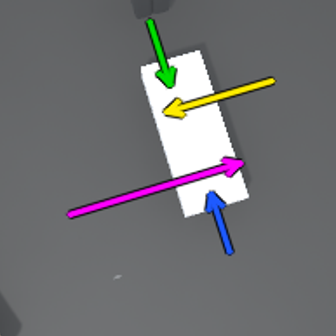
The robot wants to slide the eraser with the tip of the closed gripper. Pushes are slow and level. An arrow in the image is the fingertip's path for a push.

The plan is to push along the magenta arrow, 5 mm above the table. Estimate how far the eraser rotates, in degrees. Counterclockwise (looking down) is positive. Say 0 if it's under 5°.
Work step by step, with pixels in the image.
The push goes from (70, 214) to (239, 163).
In the image, it goes mostly right.
The center of mass is at (192, 134).
The push's line passes below the center of mass.
Pushing right, below the center of mass, turns it counterclockwise.
Answer: 51
